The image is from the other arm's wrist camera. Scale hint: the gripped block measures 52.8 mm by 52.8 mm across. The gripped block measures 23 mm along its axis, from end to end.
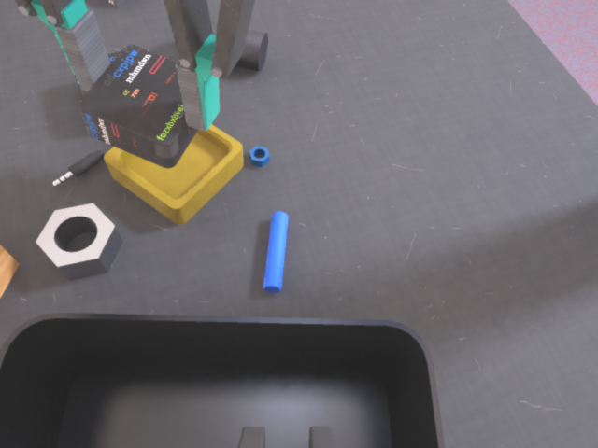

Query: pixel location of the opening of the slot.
(174, 151)

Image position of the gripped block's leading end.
(152, 119)

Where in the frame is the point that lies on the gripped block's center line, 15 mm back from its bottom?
(149, 102)

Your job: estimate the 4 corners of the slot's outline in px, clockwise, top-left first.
(114, 156), (172, 108), (232, 146), (176, 200)

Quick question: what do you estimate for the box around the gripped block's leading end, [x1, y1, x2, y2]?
[86, 72, 212, 170]

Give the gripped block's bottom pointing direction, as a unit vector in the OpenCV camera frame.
[-0.17, 0.44, 0.88]

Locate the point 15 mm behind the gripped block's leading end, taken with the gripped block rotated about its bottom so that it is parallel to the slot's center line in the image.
(146, 100)

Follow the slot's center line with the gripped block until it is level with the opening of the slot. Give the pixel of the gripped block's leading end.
(165, 164)

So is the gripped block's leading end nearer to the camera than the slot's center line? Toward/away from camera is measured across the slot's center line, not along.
Yes

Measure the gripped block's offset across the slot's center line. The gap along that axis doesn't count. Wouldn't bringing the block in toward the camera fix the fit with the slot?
No

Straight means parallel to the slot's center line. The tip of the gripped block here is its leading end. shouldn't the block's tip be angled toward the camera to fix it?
yes

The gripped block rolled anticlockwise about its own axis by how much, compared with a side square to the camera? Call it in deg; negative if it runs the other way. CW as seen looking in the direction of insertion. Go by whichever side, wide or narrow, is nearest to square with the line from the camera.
-35

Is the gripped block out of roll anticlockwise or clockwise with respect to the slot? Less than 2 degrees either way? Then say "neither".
Anticlockwise
